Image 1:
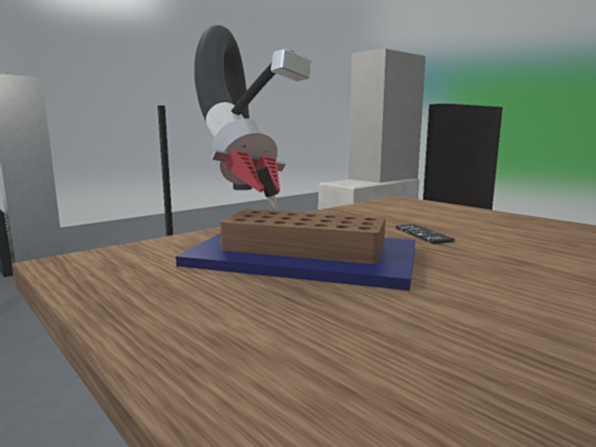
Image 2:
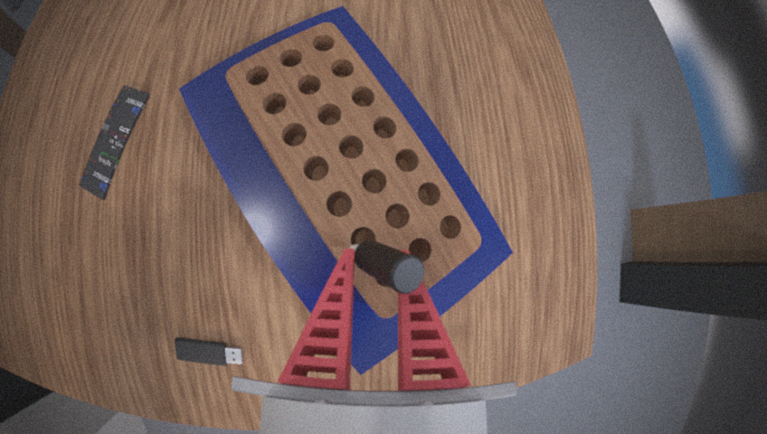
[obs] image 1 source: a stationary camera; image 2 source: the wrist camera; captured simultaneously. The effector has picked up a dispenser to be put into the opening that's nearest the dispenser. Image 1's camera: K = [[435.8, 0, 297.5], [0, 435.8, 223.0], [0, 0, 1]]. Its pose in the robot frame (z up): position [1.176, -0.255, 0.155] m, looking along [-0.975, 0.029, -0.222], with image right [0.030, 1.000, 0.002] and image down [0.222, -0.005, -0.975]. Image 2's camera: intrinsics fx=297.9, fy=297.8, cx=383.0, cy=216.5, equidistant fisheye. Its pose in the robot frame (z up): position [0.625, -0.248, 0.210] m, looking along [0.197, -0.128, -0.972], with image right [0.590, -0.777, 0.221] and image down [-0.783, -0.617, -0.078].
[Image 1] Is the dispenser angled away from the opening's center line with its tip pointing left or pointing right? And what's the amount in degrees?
Right, 19°
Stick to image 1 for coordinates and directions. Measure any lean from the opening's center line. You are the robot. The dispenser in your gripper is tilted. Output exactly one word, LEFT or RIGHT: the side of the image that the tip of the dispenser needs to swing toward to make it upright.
LEFT
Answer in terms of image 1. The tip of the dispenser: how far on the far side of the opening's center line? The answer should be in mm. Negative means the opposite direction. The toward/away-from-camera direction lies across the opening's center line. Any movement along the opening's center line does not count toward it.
7
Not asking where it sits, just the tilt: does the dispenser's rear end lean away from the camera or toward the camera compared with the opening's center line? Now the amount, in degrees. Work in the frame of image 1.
Toward, 1°
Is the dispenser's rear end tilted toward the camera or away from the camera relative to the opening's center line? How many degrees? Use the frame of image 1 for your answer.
Toward, 1°
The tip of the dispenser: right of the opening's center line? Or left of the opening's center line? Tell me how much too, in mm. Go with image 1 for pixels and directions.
Right, 3 mm
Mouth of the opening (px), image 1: (274, 213)
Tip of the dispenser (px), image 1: (276, 210)
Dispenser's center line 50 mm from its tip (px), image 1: (263, 172)
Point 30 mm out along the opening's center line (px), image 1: (274, 189)
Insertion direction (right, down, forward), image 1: [0.00, 0.98, 0.22]
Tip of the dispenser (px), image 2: (352, 247)
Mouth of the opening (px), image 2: (363, 239)
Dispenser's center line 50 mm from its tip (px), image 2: (400, 271)
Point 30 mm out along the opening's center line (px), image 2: (373, 239)
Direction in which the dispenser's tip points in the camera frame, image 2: [-0.47, -0.10, 0.88]
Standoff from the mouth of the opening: 3 mm
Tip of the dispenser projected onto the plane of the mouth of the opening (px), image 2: (351, 247)
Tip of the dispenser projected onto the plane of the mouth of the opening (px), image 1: (276, 212)
